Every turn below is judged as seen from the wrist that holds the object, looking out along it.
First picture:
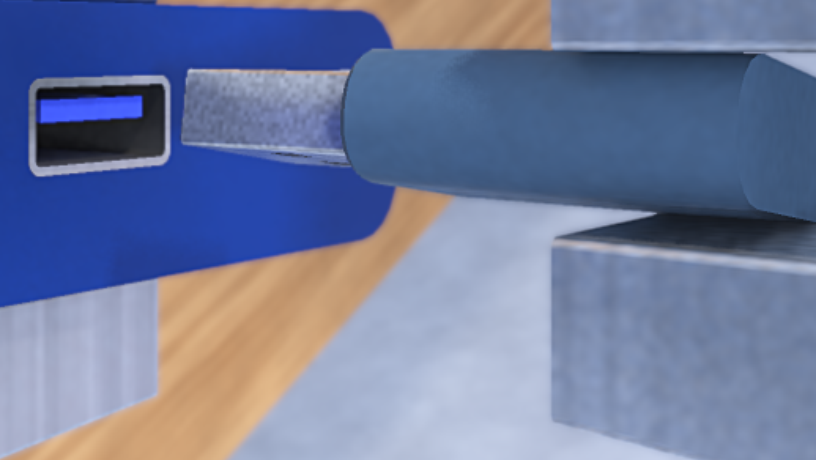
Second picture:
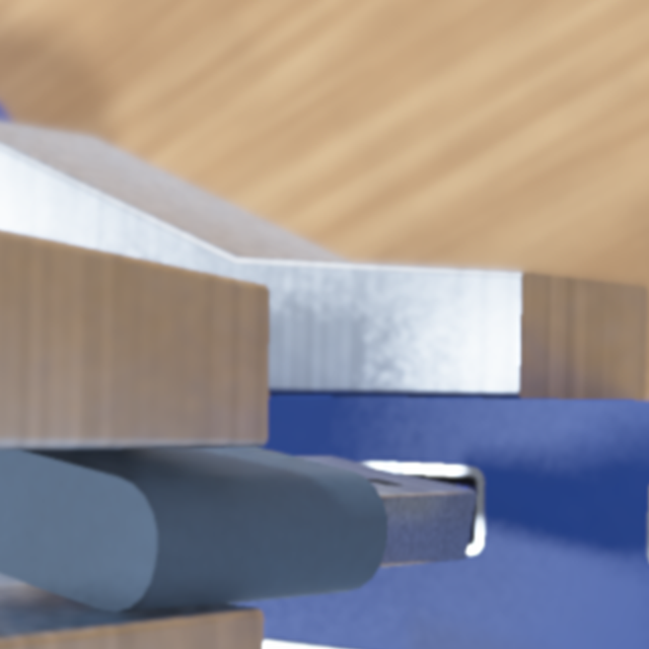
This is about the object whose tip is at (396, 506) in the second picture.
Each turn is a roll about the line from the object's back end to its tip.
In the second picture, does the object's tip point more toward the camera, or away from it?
away

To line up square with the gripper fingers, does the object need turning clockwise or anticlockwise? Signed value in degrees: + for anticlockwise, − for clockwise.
+9

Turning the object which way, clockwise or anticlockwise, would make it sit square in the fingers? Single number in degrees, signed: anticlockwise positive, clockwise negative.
+9
